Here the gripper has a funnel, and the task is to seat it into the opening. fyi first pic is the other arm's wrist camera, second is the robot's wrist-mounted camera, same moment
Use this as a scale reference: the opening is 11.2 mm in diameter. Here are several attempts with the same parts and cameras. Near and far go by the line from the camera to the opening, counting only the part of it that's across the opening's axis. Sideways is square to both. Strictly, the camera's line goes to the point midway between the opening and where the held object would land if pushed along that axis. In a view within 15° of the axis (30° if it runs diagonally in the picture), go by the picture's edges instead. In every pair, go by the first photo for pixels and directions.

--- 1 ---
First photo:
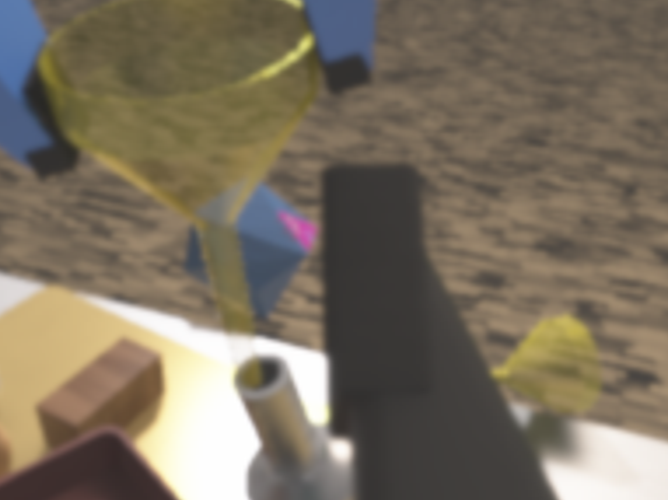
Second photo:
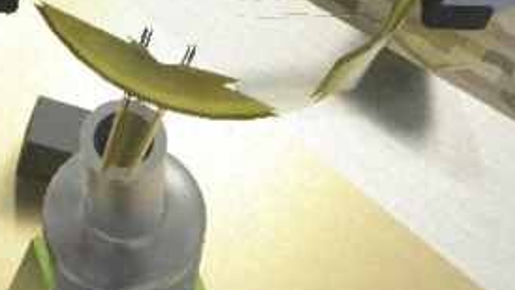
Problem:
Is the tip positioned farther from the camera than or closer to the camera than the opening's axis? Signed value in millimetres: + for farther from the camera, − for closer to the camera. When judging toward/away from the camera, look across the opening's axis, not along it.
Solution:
-8.3

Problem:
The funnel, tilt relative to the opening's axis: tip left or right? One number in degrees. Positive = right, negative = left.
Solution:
-8

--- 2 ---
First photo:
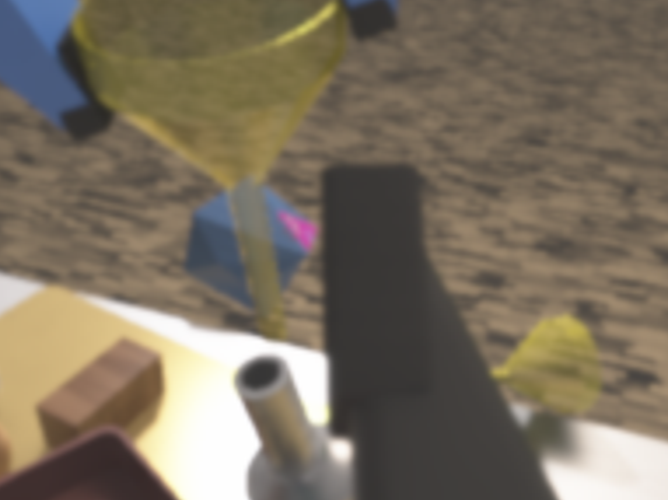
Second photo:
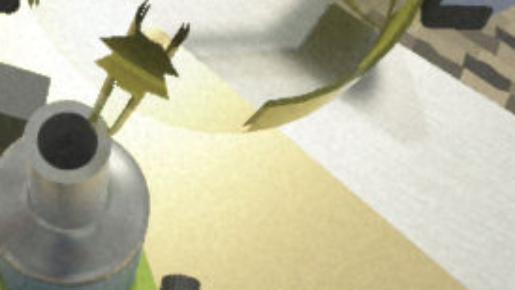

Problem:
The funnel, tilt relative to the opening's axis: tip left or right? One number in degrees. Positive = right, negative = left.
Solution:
-7

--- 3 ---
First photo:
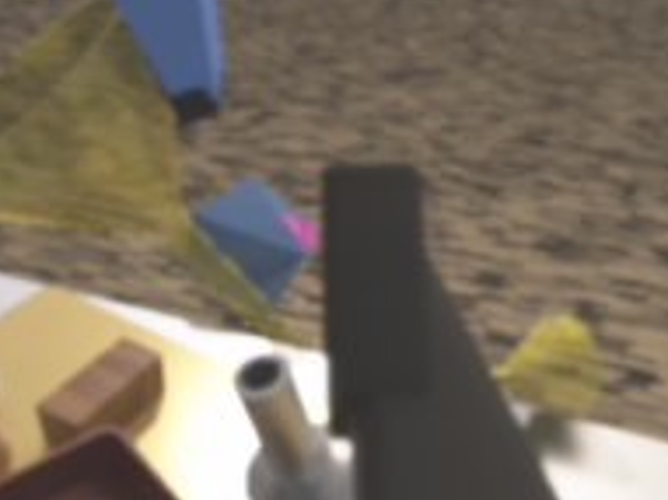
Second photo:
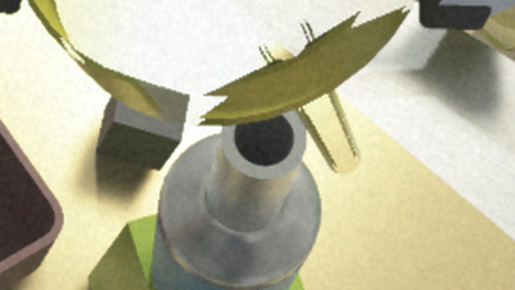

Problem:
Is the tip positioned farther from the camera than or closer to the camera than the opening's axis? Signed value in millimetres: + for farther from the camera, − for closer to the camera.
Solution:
-10.1

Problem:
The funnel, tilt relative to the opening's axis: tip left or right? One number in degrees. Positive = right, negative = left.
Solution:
19
